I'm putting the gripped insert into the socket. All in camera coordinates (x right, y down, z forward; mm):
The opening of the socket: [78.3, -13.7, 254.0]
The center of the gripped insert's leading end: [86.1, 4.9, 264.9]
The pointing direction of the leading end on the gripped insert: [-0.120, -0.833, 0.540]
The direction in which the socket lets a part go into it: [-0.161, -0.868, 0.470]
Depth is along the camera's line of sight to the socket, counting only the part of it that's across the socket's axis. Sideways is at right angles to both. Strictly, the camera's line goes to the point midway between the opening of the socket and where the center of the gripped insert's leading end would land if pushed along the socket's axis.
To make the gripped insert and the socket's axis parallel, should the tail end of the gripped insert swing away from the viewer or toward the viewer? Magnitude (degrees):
away, 5 deg

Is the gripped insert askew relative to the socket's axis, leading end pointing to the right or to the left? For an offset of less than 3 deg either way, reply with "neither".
neither

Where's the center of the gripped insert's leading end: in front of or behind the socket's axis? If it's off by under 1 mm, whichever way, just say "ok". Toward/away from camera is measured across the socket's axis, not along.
behind
